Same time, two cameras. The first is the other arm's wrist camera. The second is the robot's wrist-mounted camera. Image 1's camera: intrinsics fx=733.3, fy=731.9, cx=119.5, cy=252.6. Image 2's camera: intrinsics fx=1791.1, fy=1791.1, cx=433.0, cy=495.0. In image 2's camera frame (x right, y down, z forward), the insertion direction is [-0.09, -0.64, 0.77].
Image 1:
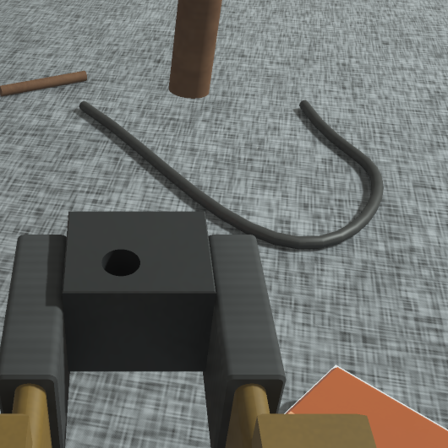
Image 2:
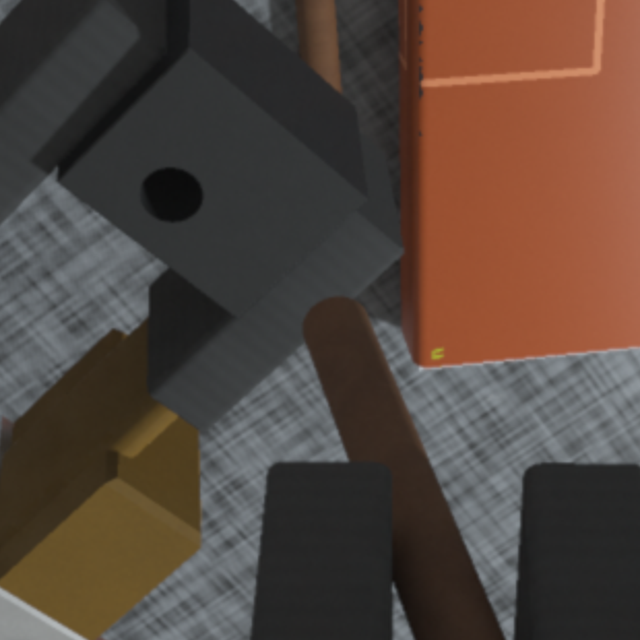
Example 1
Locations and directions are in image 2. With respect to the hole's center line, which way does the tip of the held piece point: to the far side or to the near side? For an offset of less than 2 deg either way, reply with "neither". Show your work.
Tip at x=335, y=326
30 mm back along its center line: x=410, y=514
If it were straight, that would be at x=355, y=536
The difference has a component of 17.0 px to the near side
At about 9.48 px/mm, that's 17.0 / 9.48 = 1.8 mm
Its back end leans asin(1.8 / 30) = 3° that way, so its tip points to the far side
So: far side
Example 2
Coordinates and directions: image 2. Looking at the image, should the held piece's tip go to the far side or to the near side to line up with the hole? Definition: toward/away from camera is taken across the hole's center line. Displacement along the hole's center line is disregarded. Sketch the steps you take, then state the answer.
Image 2: tip at x=335, y=326, hole at x=171, y=195
Image 1: tip at x=188, y=90, hole at x=120, y=262
Let g be the gap along the axis, d the offset away from image 2's camera, and s the offset to the right in image 2
s ≈ 15.6 mm
In image 2 it looks 11.2 mm out along the axis: 0.5 g + 0.86 d - 0.07 s = 11.2
In image 1 it looks 26.9 mm out along the axis: 0.72 g - 0.5 d + 0.48 s = 26.9
Solving: g = 26.3 mm, d = -1.0 mm
So: far side
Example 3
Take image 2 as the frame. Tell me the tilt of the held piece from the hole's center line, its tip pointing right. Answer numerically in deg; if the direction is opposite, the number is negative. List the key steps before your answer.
Tip at x=335, y=326
30 mm back along its center line: x=410, y=514
If it were straight, that would be at x=355, y=536
The difference has a component of 54.7 px right
At about 12.43 px/mm, that's 54.7 / 12.43 = 4.4 mm
Its back end leans asin(4.4 / 30) = 8° that way, so its tip points left
So: -8
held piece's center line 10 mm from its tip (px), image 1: x=196, y=26
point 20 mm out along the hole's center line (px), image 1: x=121, y=167
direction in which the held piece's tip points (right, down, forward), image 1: [-0.06, 0.82, 0.57]
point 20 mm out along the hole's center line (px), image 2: x=167, y=301
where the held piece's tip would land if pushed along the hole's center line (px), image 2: x=322, y=184
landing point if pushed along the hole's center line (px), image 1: x=179, y=217
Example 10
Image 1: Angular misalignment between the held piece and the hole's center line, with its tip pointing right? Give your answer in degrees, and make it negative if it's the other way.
-3
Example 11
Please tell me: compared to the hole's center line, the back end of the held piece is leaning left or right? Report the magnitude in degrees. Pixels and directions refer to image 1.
right, 3 deg
